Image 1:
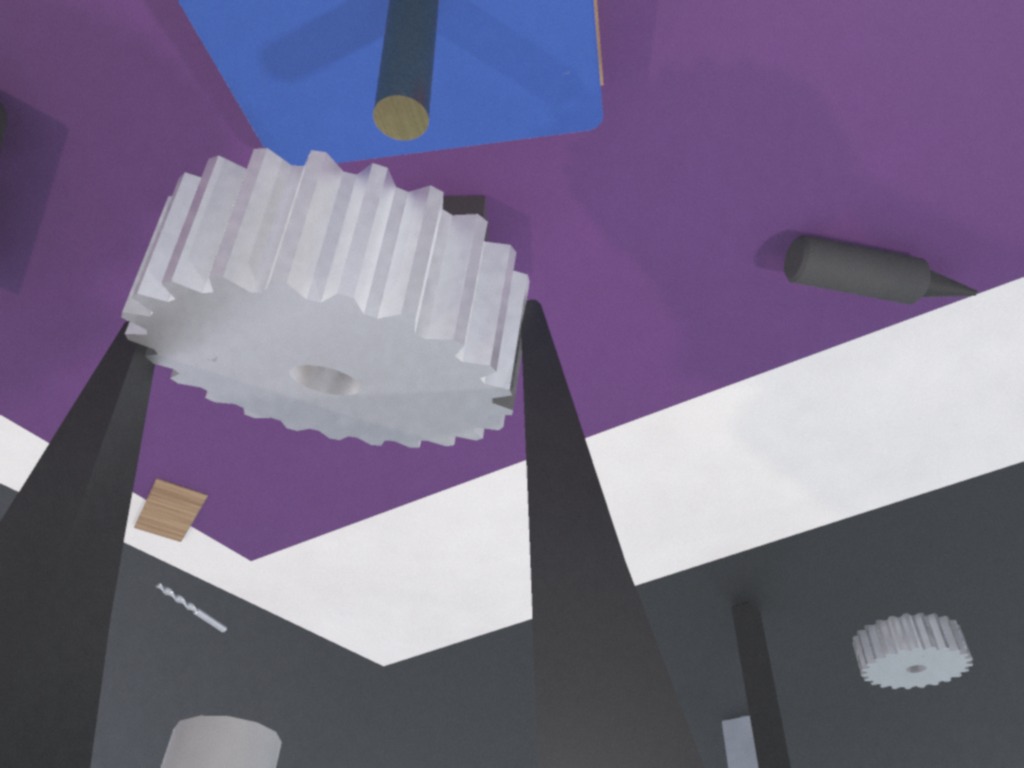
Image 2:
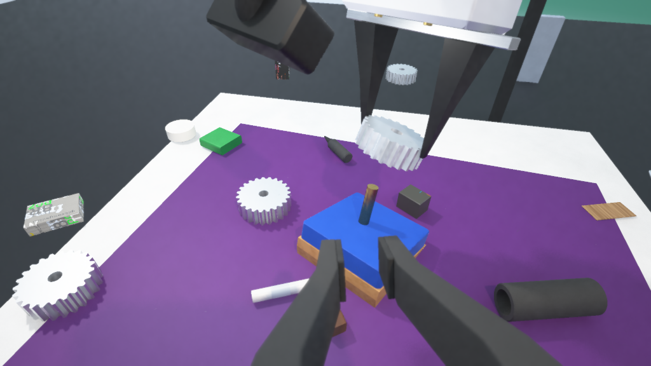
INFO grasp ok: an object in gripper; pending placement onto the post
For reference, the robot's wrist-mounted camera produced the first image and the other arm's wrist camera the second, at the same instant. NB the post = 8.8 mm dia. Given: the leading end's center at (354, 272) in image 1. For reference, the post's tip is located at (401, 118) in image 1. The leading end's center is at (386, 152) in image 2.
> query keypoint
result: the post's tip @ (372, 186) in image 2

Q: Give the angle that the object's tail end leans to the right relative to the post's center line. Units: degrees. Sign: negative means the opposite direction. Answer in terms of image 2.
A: 10
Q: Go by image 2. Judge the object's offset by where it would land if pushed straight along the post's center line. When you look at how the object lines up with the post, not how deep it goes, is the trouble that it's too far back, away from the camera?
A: No
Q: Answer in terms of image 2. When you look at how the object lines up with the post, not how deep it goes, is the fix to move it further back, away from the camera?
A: Yes
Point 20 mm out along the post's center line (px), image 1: (390, 212)
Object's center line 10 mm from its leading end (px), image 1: (337, 336)
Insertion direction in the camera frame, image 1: [0.00, -0.86, 0.50]
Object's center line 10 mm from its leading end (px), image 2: (392, 139)
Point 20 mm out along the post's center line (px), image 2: (379, 163)
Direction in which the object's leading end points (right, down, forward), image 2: [-0.34, 0.81, 0.49]
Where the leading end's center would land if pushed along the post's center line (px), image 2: (376, 189)
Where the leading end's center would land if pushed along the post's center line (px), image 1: (375, 118)
